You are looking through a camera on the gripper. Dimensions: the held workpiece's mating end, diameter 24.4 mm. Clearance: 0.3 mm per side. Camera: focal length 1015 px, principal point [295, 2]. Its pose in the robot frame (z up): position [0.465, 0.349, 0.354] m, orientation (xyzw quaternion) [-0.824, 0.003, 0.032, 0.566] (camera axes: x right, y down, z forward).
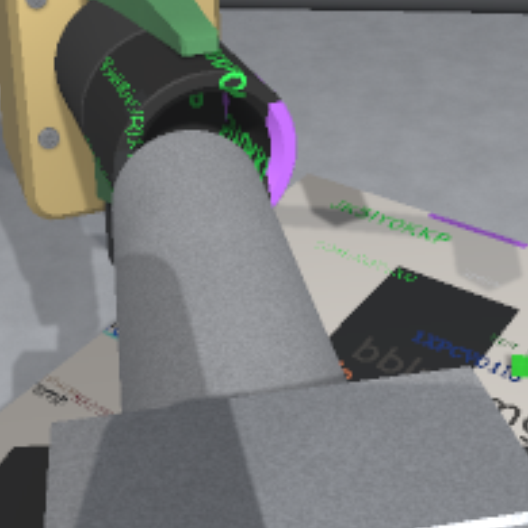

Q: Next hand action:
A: Tilt the held workpiece's tail end 11 deg right and 4 deg down in the image, pivoting on its tip. Move the held workpiece 7 mm right. Then guide it straight in.

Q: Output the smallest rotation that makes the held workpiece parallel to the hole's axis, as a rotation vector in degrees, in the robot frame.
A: [4, 3, 11]

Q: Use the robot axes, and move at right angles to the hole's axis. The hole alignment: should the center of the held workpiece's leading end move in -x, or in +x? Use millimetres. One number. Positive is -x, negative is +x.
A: -7

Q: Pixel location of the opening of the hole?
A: [208, 162]

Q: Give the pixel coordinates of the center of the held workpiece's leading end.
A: [187, 196]

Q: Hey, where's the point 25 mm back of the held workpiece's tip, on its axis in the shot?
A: [203, 267]

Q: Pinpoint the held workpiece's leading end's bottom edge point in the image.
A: [189, 254]

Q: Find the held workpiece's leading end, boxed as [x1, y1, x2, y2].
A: [124, 137, 248, 254]

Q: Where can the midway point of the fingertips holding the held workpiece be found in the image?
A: [295, 473]

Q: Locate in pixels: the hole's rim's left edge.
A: [139, 174]

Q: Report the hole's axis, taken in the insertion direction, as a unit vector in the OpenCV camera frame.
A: [-0.38, -0.26, 0.89]

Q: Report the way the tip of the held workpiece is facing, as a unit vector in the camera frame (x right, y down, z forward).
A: [-0.19, -0.21, 0.96]

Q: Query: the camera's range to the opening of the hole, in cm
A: 18.2 cm

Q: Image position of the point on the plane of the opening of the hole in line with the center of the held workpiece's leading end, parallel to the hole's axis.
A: [167, 168]
